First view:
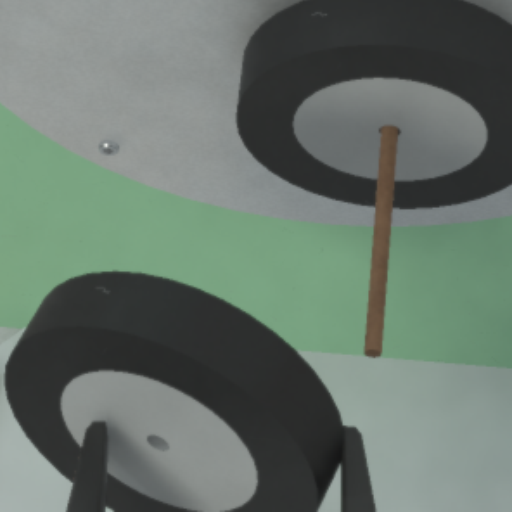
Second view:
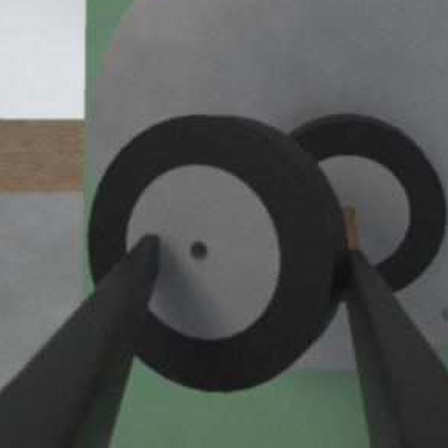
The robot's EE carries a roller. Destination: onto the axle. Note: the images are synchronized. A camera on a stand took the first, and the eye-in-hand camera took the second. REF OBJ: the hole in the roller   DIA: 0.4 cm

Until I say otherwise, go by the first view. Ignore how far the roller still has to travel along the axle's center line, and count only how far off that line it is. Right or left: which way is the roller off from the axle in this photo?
It's off to the left.
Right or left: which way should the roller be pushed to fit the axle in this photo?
It should be pushed to the right.
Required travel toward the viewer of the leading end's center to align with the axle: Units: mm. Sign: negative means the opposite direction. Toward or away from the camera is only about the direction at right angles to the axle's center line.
-8.6
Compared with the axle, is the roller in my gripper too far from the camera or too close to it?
It's too close to the camera.
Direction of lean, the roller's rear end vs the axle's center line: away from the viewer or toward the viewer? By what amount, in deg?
Toward, 8.6°
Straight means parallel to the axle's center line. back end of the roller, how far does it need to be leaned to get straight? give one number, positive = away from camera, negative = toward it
+8.6°
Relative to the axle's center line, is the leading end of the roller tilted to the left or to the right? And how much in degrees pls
Right, 18.0°
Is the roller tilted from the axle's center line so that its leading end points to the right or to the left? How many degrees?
Right, 18.0°
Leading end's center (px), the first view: [189, 384]
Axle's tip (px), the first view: [372, 353]
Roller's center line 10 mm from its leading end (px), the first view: [164, 430]
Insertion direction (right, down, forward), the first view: [0.11, -0.84, 0.53]
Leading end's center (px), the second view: [224, 241]
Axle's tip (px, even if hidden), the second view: [356, 273]
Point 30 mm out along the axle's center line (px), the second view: [364, 336]
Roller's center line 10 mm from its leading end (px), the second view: [204, 249]
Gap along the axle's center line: 13.3 mm
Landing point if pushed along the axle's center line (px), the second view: [232, 221]
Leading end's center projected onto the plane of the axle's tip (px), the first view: [198, 312]
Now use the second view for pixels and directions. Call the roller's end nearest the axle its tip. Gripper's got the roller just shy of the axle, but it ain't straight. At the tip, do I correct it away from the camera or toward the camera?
Toward
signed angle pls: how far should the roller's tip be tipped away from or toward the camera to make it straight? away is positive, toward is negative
-8.6°
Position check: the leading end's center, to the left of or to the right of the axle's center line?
Left
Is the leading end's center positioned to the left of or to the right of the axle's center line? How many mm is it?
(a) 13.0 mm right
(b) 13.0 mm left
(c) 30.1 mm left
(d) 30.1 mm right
c
